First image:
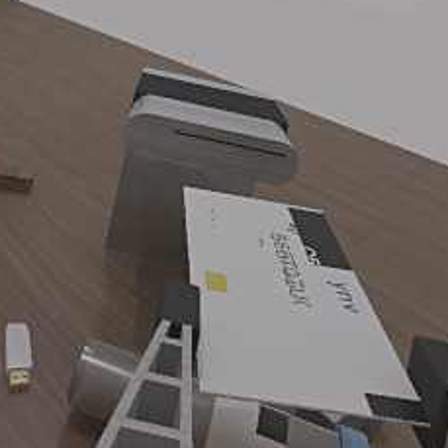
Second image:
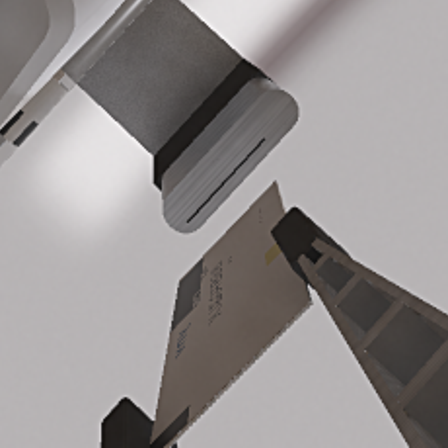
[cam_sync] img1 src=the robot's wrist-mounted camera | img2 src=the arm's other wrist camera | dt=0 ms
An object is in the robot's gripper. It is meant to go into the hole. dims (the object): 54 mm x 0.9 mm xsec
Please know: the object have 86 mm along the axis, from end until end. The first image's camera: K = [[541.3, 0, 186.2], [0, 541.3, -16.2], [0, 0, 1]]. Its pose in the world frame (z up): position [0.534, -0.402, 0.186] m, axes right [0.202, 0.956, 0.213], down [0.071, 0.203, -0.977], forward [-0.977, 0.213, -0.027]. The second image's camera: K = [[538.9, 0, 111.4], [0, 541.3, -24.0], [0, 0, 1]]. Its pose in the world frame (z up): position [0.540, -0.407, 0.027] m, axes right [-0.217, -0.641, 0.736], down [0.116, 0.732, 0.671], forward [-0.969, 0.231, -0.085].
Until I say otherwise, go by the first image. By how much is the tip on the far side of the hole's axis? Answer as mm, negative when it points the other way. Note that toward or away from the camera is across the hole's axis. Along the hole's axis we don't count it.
5.5
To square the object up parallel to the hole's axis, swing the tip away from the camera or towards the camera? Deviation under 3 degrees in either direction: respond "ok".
Away
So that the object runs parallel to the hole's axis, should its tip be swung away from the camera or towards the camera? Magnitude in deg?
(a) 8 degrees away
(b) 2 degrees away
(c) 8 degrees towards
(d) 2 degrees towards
a
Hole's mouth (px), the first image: (229, 143)
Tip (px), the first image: (253, 199)
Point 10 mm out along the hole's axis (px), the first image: (231, 150)
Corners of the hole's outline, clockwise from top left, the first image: (176, 130), (283, 154), (283, 156), (175, 133)
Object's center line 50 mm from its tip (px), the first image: (282, 294)
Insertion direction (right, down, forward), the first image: [0.00, -0.03, 1.00]
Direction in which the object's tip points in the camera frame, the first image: [-0.05, -0.15, 0.99]
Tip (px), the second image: (227, 231)
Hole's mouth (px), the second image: (226, 180)
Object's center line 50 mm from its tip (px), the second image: (227, 301)
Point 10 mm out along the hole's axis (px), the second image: (228, 187)
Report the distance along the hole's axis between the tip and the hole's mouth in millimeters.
Can't tell exactly at this size: roughly 36 to 64 mm. A closer look would help.
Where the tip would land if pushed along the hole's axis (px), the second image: (212, 184)
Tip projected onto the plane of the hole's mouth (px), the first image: (239, 152)
